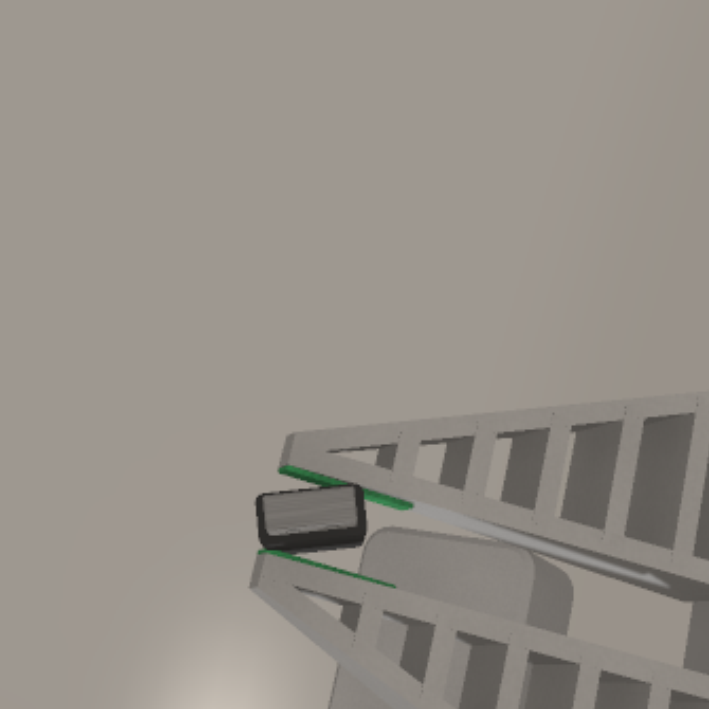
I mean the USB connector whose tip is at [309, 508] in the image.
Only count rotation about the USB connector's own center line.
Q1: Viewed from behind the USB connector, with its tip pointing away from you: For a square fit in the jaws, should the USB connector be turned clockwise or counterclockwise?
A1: Counterclockwise
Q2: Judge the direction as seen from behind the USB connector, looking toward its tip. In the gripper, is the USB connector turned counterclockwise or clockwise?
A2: Clockwise
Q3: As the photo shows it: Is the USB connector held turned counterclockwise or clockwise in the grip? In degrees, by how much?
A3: Counterclockwise, 19.5°
